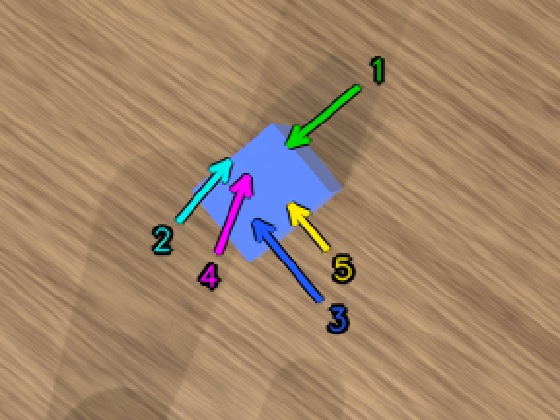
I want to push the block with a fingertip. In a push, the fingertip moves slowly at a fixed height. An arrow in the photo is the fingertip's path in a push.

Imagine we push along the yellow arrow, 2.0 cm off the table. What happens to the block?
It slides along with almost no turn.
